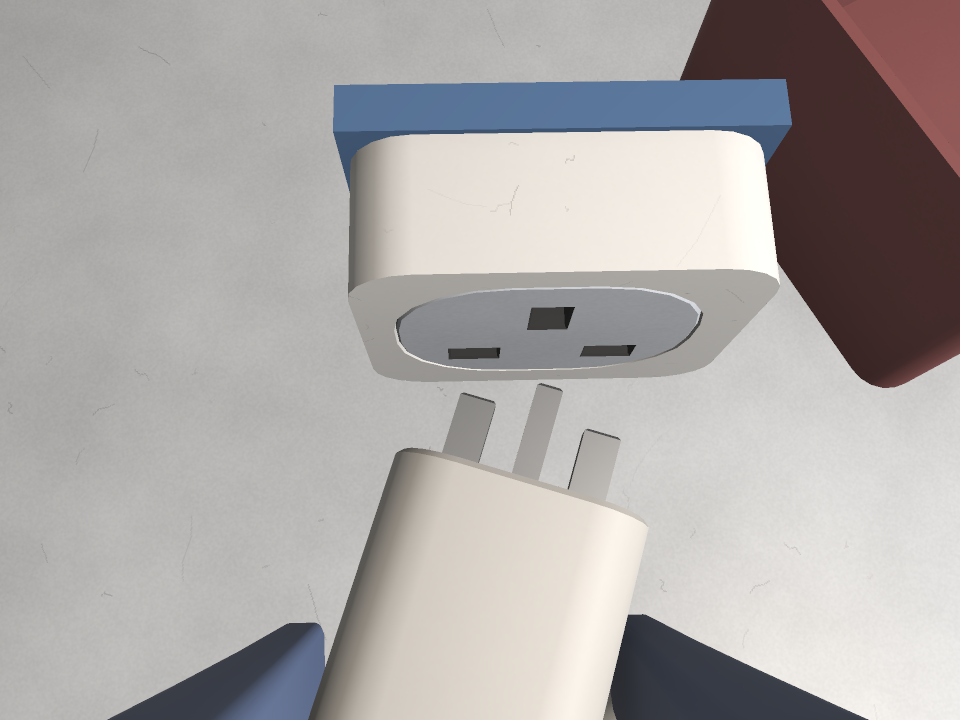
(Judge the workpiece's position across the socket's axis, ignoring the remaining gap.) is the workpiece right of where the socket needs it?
no
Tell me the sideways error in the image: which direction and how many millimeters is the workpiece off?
Left, 1 mm
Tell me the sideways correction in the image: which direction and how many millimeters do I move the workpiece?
Right, 1 mm
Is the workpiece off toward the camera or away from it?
away
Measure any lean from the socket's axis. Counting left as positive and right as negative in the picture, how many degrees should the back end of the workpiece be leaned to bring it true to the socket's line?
-17.8°
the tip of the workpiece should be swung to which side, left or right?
left
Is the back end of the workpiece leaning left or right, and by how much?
Left, 17.8°
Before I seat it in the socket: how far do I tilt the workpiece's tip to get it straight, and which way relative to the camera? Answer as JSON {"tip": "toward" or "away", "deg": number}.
{"tip": "toward", "deg": 2.3}
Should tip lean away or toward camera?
toward
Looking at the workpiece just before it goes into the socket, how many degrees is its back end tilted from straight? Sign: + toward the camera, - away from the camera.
+2.3°
